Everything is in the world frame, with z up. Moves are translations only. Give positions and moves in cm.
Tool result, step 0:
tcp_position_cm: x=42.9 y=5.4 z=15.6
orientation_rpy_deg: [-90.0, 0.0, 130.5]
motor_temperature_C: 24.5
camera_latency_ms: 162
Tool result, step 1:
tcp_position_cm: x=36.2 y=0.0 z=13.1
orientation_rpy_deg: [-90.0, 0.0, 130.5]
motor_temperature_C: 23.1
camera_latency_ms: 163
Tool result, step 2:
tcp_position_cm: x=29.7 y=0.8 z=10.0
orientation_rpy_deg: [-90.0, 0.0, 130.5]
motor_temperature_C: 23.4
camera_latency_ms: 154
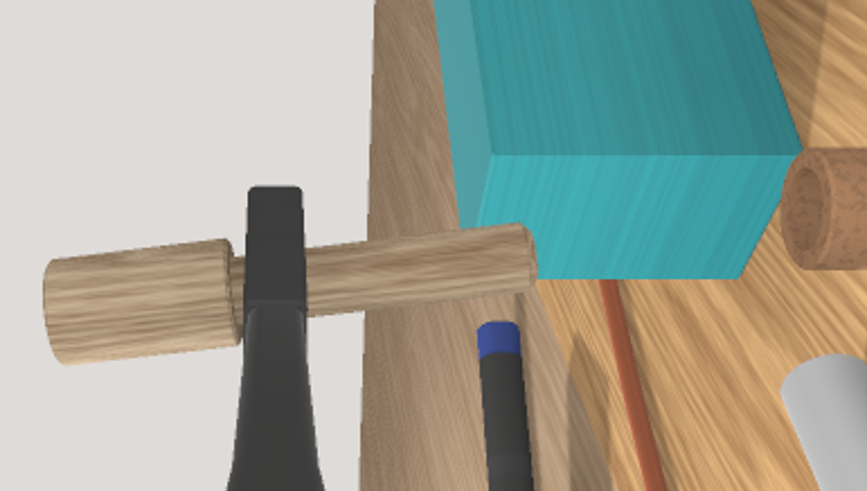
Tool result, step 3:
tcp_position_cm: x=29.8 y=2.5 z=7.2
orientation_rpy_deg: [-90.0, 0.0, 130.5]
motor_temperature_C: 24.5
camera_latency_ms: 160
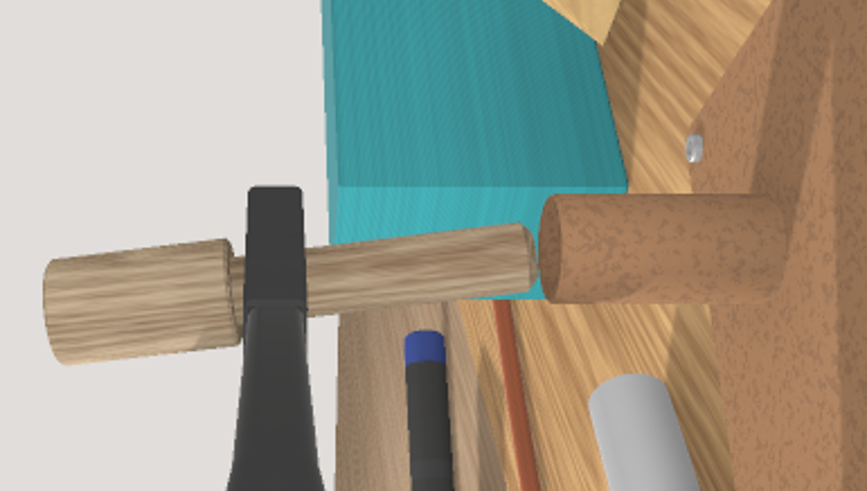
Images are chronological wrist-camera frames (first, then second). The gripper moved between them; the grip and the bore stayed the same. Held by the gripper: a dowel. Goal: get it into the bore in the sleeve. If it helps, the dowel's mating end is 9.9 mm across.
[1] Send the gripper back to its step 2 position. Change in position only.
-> x=-0.1 y=-1.7 z=2.8
